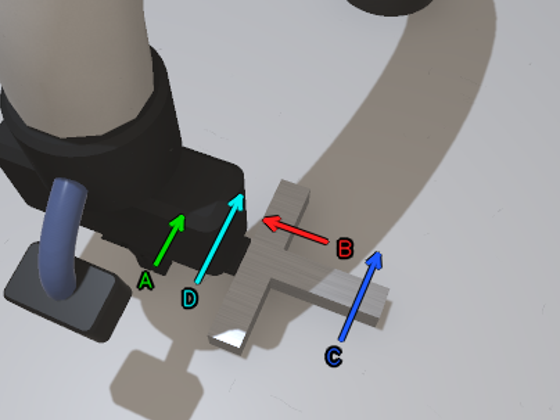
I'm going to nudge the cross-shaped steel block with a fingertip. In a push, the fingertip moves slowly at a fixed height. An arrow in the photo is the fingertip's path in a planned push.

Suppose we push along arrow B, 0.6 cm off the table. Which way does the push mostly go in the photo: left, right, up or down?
left

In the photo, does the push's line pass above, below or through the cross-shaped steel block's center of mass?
Above it

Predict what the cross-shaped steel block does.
It slides, and turns counterclockwise by about 20° (seen from above).
